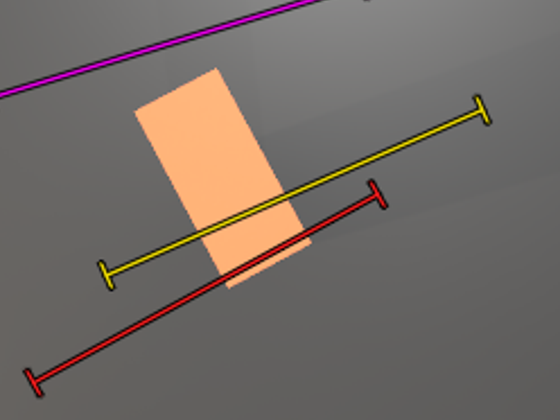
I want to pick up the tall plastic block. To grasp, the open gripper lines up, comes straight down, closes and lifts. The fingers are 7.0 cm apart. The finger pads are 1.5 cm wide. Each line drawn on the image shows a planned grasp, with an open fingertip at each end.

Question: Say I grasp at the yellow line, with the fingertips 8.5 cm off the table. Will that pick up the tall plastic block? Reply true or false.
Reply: true
